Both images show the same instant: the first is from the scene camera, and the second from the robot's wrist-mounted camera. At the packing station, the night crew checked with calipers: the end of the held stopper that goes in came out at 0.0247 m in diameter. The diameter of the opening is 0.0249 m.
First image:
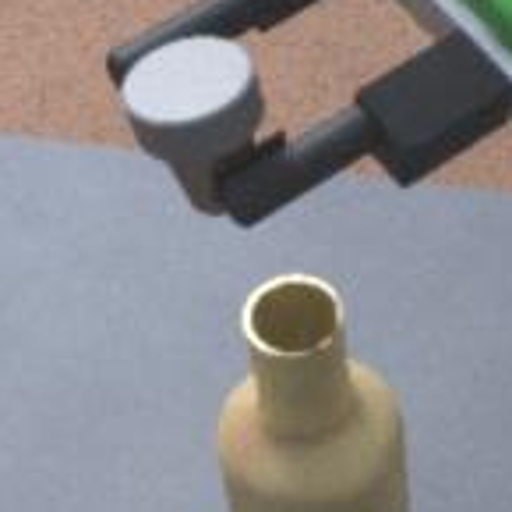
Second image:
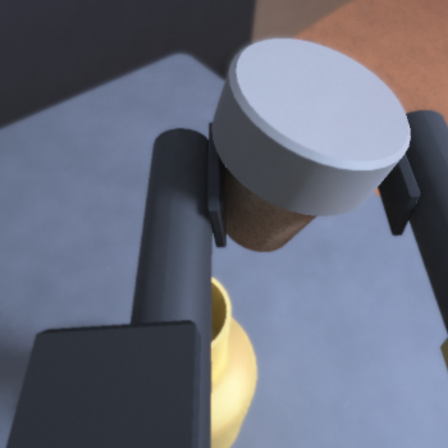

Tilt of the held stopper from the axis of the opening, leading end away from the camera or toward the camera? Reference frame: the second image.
Toward
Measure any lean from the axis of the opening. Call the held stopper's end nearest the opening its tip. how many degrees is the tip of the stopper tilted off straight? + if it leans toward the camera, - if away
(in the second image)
+2°
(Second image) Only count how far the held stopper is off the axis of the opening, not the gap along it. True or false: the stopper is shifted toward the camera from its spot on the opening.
False
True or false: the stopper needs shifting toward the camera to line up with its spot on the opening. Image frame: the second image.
True
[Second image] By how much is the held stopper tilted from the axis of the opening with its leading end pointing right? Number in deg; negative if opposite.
-12
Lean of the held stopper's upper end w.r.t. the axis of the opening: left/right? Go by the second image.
Right
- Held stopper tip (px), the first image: [224, 191]
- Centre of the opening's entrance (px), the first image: [293, 315]
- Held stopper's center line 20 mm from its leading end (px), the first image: [205, 135]
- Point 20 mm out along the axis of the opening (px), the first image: [287, 272]
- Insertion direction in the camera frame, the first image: [-0.02, 0.59, 0.81]
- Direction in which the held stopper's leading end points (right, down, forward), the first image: [0.13, 0.69, 0.71]
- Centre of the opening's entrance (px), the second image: [186, 310]
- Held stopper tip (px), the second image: [256, 218]
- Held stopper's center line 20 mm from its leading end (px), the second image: [285, 164]
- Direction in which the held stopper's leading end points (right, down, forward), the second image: [-0.29, 0.63, 0.72]
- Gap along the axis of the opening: 43 mm
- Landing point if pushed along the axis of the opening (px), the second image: [242, 294]
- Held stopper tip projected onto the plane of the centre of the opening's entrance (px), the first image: [241, 287]
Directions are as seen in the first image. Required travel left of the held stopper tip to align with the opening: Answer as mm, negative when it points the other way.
-13
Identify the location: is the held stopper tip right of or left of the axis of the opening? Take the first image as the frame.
Left
